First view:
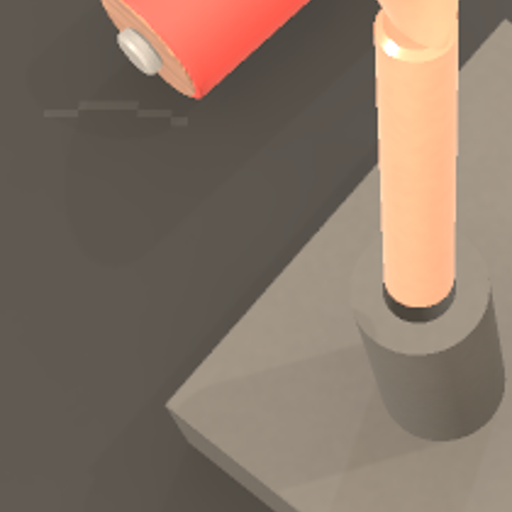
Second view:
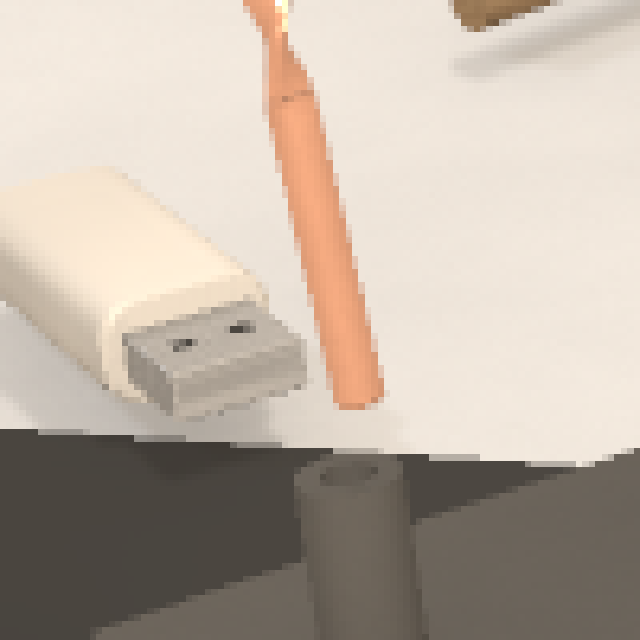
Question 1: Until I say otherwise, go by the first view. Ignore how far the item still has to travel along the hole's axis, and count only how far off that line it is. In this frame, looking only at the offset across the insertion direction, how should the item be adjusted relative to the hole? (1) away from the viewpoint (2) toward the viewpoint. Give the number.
1
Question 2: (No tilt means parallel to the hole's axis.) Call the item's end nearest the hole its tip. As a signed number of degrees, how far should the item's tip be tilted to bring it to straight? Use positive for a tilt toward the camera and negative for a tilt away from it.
-6°
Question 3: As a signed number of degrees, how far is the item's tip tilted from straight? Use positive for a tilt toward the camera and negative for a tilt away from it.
+6°
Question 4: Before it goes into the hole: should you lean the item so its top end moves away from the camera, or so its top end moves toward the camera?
toward
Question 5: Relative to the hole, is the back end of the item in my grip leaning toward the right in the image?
Yes
